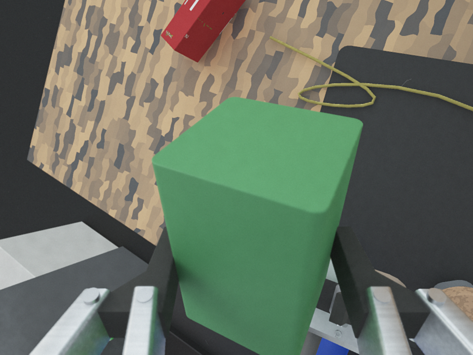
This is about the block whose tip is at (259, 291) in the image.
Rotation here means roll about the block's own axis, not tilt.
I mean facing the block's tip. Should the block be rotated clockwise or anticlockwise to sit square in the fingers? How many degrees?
clockwise, 27°

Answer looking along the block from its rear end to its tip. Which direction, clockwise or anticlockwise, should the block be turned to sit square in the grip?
anticlockwise

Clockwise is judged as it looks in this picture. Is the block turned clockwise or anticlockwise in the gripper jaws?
clockwise

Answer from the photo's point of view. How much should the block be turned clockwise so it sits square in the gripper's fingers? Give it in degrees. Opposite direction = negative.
-27
